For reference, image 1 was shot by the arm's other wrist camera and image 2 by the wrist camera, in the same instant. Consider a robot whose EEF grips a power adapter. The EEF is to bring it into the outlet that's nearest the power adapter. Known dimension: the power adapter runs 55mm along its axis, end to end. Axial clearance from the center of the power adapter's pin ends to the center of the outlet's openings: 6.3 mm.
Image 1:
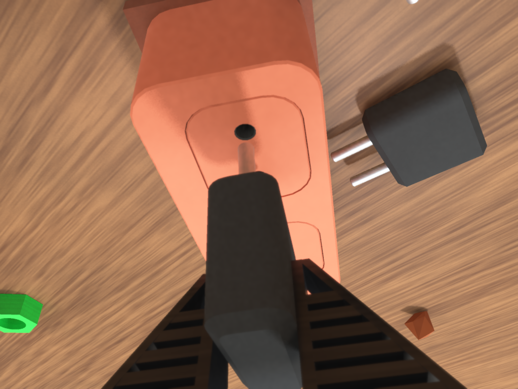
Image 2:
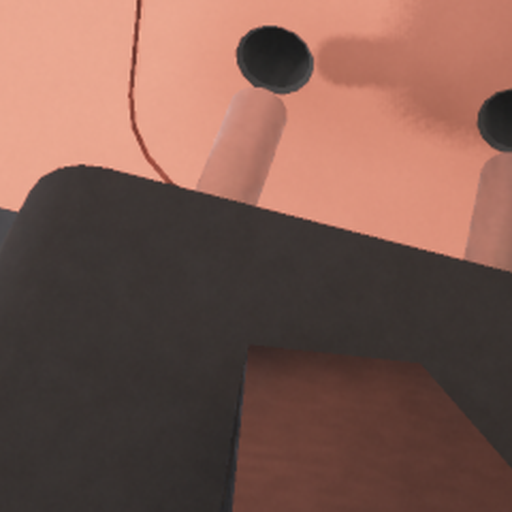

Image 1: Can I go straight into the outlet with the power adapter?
Yes. It's lined up and straight, so slide it straight in.
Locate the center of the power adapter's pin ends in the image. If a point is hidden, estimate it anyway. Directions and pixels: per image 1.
(252, 171)
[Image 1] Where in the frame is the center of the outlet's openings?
(252, 156)
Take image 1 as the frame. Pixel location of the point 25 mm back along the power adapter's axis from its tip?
(257, 244)
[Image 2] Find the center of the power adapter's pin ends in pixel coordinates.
(385, 140)
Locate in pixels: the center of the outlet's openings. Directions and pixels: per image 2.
(395, 91)
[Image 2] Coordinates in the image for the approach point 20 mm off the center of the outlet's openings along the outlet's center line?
(348, 259)
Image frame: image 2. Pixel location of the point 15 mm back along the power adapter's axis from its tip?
(348, 272)
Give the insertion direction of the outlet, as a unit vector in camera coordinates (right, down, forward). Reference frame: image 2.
[0.20, -0.71, 0.68]
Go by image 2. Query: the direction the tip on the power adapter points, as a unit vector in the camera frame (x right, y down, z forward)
[0.20, -0.71, 0.67]
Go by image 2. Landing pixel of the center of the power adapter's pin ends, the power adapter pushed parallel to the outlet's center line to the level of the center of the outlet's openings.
(398, 92)
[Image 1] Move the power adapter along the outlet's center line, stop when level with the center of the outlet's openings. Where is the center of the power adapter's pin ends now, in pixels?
(251, 155)
